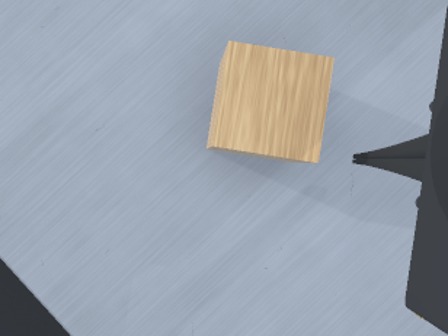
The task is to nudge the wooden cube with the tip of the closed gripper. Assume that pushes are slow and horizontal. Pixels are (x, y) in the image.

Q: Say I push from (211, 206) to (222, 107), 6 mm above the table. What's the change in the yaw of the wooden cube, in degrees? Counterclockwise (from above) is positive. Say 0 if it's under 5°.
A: -34
